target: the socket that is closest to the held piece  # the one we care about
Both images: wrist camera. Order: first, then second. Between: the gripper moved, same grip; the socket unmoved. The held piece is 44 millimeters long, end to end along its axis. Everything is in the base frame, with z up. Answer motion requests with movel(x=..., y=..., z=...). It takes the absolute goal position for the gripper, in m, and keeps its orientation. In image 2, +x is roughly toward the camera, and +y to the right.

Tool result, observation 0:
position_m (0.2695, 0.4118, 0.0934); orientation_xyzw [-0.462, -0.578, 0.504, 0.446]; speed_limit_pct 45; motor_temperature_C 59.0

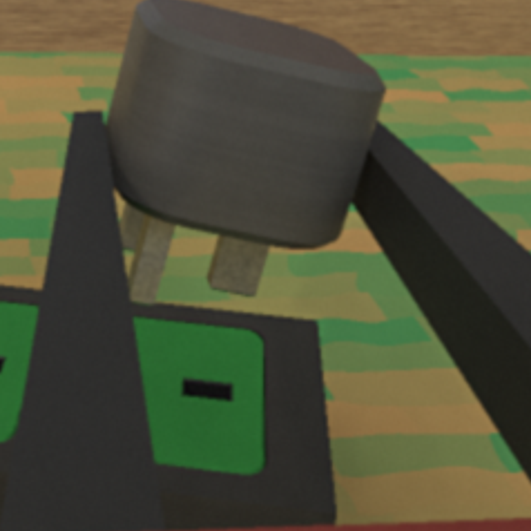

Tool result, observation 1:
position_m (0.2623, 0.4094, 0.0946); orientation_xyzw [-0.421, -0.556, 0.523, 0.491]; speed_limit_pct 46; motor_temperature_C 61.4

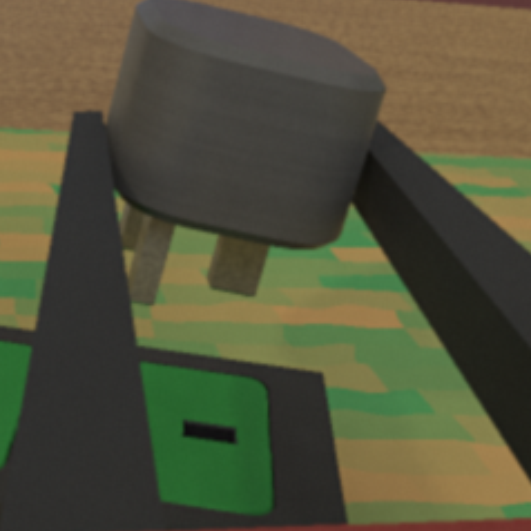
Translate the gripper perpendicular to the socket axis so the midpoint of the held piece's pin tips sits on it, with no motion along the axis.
movel(x=0.2673, y=0.4090, z=0.0946)
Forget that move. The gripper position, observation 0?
(0.2695, 0.4118, 0.0934)
